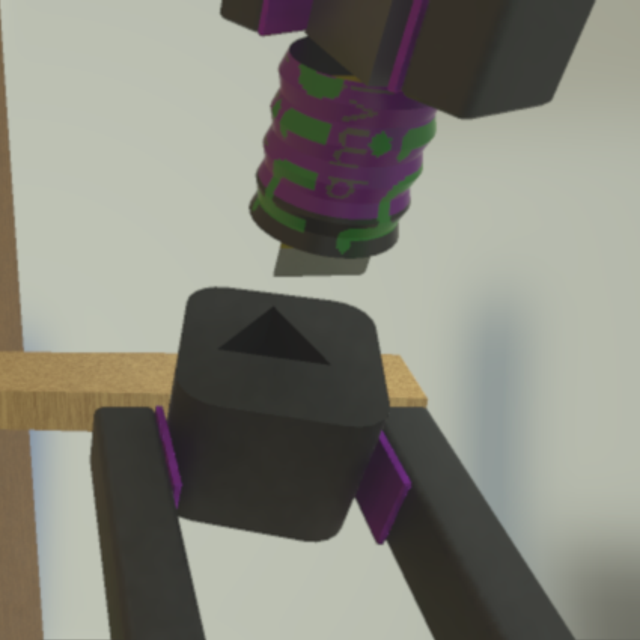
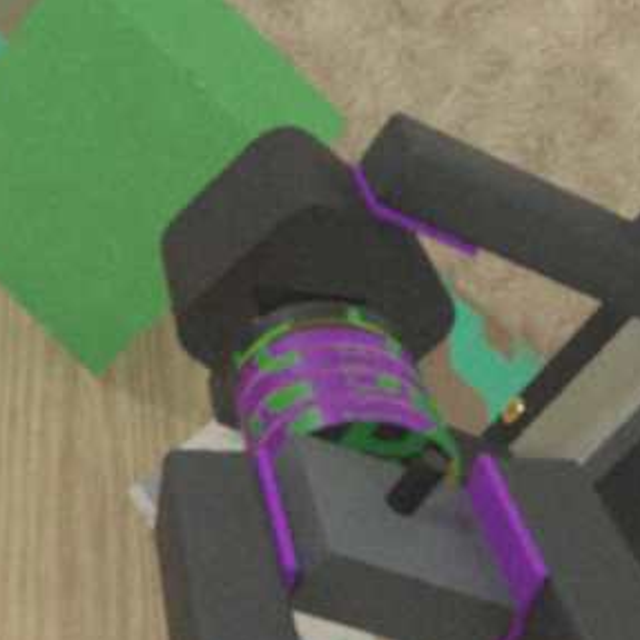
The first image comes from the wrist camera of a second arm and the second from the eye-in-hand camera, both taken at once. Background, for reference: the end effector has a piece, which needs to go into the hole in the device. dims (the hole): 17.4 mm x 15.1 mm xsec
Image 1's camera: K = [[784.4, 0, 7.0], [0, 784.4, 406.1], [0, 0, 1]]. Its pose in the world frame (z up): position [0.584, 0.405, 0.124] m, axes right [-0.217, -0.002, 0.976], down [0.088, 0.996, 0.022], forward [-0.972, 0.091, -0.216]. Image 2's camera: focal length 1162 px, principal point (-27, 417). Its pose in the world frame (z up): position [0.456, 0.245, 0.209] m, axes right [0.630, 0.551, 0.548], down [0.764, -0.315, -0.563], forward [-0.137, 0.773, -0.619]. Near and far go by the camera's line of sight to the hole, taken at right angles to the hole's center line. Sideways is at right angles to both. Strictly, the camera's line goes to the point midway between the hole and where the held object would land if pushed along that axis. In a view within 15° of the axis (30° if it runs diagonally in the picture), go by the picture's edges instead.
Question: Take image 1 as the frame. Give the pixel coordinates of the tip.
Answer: (309, 263)
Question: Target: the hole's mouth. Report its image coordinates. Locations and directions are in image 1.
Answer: (273, 339)
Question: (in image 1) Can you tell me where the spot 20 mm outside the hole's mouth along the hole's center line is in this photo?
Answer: (303, 225)
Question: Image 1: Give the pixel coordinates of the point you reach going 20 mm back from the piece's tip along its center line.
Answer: (344, 135)
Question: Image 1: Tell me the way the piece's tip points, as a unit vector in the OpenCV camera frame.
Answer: [0.00, 0.76, 0.65]
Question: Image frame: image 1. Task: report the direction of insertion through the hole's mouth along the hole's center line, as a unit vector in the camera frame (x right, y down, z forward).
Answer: [0.00, 0.76, 0.65]
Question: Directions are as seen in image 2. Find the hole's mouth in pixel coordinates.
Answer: (299, 321)
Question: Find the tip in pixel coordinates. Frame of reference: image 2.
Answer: (308, 337)
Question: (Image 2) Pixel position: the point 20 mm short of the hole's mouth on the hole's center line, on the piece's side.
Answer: (328, 405)
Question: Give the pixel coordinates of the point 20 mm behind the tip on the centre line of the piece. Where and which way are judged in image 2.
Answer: (340, 430)
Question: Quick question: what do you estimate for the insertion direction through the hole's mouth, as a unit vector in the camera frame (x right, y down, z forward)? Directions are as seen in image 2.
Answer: [0.03, -0.62, 0.78]
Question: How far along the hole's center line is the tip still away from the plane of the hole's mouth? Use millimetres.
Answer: 11.7 mm
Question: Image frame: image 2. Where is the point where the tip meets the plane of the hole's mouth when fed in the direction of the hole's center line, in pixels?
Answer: (292, 291)
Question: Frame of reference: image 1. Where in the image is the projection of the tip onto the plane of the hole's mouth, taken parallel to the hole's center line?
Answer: (291, 325)
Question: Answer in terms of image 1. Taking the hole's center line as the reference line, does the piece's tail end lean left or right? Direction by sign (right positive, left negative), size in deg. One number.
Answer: 0
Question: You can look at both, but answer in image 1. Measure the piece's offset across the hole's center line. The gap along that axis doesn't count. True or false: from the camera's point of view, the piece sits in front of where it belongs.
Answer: False
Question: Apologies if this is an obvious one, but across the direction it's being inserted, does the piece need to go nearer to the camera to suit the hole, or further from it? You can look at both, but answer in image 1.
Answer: nearer
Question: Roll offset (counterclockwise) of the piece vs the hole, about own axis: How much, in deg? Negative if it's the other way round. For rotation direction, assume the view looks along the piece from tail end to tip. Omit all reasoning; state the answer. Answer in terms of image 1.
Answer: 17
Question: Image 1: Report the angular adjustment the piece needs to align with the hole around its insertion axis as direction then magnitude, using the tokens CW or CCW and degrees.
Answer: CW 17
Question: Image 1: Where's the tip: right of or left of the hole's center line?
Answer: right
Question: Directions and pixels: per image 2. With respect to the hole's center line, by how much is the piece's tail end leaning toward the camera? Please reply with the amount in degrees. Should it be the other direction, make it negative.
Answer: 0
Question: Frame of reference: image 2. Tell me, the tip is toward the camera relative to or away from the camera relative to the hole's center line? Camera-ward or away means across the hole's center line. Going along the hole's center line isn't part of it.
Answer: toward
